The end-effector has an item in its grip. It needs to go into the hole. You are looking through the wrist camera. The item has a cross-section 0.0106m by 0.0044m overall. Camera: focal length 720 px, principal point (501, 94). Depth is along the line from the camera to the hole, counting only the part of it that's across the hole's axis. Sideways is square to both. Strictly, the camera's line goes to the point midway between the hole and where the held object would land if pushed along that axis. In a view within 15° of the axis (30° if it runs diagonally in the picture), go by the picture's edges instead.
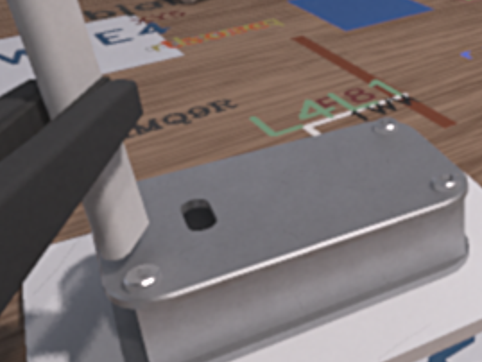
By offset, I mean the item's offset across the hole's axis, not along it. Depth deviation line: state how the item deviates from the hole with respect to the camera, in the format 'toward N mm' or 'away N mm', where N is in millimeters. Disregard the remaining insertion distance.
toward 7 mm
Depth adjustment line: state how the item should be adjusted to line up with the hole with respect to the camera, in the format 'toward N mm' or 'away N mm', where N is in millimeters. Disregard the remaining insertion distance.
away 7 mm
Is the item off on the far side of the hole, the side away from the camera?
No
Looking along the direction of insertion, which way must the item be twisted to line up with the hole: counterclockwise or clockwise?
counterclockwise
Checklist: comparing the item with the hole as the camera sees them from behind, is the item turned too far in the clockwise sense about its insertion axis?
Yes
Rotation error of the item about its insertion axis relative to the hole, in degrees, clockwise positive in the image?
+32
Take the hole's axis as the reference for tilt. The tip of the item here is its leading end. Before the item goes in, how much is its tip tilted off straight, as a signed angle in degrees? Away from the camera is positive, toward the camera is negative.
+2°
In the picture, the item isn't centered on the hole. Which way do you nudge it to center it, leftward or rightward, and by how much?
Rightward, 12 mm
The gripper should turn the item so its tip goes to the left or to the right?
So the tip goes to the left.
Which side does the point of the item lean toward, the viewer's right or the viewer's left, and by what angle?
The viewer's right, 3°
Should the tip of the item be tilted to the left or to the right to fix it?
The tip should be tilted to the left.
